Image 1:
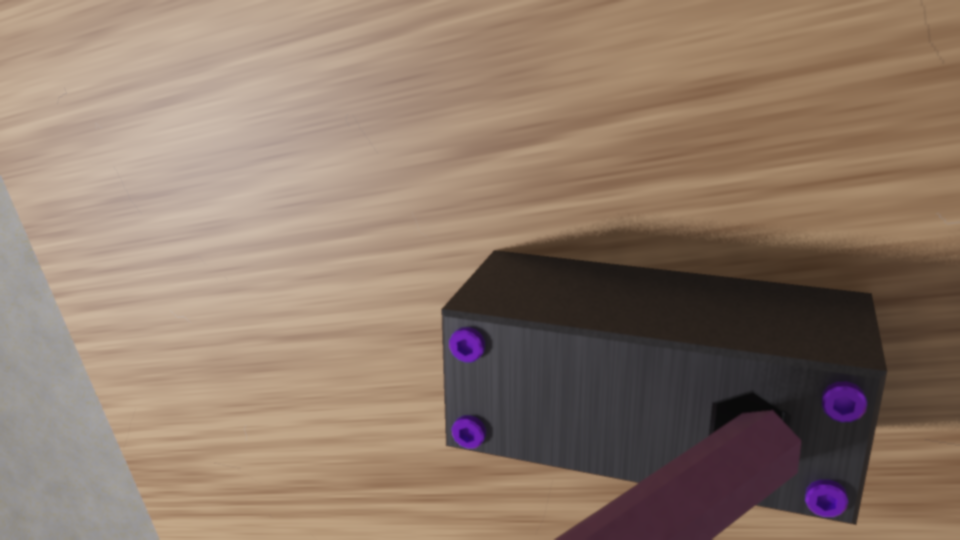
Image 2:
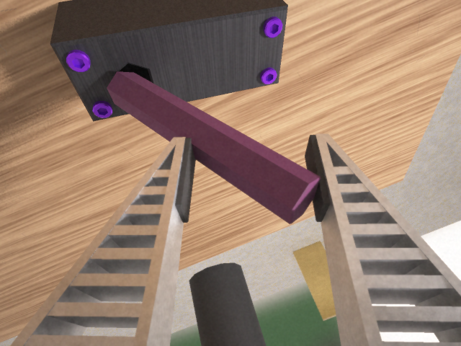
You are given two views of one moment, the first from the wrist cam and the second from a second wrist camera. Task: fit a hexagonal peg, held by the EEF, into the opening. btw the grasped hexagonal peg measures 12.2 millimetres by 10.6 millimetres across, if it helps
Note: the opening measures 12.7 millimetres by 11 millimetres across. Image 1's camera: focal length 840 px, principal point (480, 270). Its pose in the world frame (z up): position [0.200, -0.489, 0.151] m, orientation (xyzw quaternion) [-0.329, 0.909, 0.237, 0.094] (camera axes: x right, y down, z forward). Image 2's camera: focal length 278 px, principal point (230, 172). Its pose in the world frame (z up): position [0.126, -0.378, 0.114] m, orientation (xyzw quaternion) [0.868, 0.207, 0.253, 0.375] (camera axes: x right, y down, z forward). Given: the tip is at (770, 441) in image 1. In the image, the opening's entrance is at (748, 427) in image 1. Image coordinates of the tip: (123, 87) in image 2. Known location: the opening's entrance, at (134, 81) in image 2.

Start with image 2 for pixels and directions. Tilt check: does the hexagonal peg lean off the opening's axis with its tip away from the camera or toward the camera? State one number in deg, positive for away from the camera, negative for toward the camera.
10

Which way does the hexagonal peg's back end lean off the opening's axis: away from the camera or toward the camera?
Toward

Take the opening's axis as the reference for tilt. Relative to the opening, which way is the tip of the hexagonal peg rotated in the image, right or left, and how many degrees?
Left, 30 degrees

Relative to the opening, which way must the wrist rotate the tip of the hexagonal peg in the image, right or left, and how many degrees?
Right, 30 degrees

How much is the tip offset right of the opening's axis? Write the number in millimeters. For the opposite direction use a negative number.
-4

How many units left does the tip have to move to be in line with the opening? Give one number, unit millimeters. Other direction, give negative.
-4

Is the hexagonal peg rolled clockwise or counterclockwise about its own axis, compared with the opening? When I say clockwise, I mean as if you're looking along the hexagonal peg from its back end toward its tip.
Counterclockwise
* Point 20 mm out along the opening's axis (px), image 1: (742, 500)
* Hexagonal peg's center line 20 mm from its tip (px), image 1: (693, 497)
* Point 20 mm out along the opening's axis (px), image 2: (139, 119)
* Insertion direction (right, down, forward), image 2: [-0.28, -0.76, 0.59]
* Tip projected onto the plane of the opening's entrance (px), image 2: (123, 83)
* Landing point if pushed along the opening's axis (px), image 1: (771, 432)
